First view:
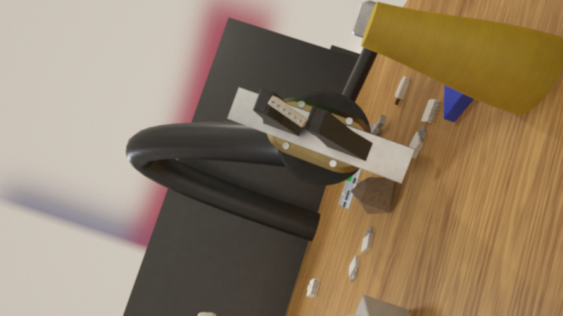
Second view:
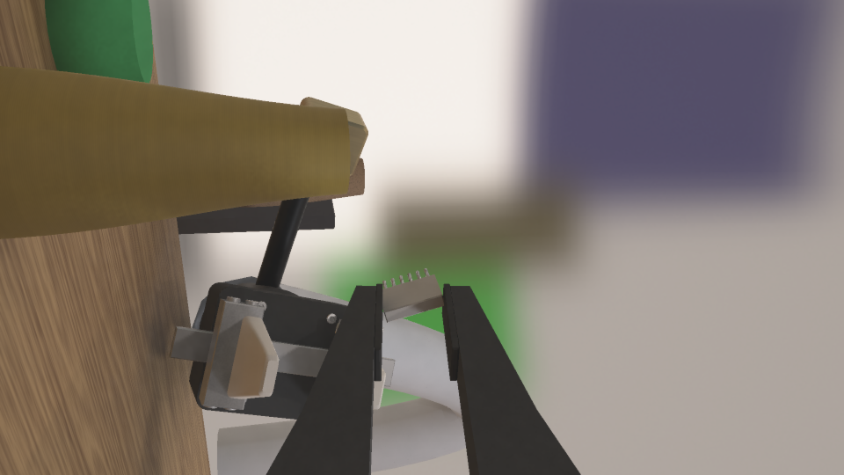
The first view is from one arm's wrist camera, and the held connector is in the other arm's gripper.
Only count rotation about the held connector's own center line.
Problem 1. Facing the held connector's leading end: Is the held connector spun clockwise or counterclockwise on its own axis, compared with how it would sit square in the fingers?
Clockwise
